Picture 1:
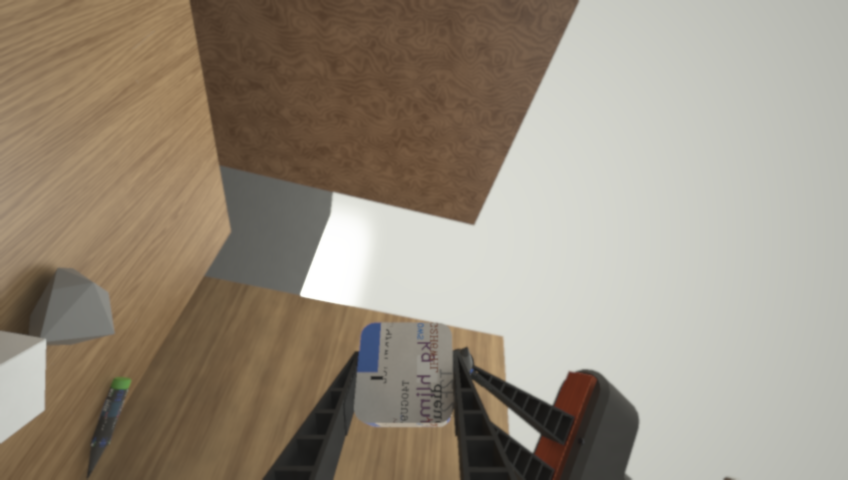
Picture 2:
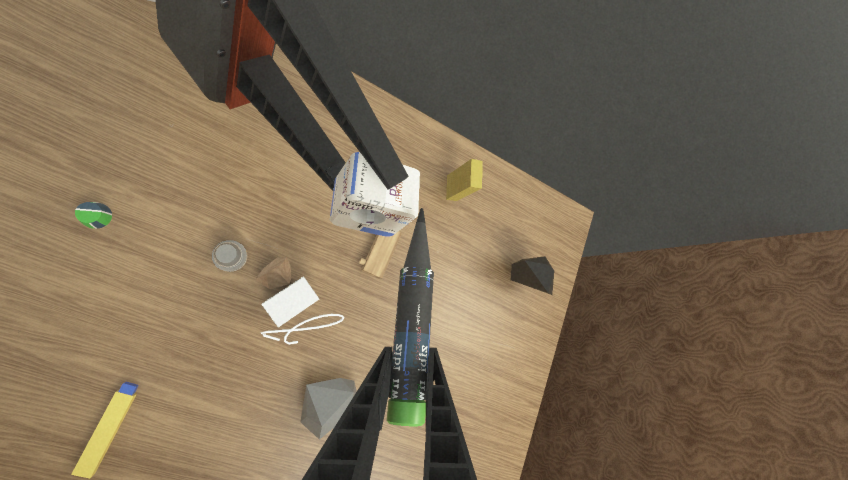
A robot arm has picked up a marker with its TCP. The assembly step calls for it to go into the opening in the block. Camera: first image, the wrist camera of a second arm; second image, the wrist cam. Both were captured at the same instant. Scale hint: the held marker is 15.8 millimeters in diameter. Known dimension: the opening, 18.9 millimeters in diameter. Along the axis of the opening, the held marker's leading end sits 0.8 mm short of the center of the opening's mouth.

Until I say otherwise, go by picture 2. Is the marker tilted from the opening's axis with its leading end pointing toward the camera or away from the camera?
Toward
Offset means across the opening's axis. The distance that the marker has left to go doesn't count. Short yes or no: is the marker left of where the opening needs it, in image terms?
No
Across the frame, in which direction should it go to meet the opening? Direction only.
left
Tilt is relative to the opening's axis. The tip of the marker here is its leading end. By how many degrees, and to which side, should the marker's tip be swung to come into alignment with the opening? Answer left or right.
2 degrees, left
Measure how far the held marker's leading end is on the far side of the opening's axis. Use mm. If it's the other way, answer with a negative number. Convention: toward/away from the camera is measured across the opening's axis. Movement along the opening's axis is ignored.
-16.0
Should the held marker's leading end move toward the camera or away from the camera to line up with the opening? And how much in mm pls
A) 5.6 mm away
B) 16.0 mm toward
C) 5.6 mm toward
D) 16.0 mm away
D
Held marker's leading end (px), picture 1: (466, 348)
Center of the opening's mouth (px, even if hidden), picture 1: (413, 388)
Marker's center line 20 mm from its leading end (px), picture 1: (462, 357)
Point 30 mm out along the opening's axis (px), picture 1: (416, 397)
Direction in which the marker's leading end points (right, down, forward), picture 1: [0.03, -0.50, -0.87]
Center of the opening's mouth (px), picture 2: (367, 217)
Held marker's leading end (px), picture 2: (421, 208)
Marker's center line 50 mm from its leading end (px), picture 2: (414, 310)
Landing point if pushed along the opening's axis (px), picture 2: (421, 207)
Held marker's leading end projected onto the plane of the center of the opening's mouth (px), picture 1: (466, 347)
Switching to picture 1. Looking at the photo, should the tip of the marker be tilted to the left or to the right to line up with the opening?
To the left.
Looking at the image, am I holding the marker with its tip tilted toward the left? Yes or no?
No
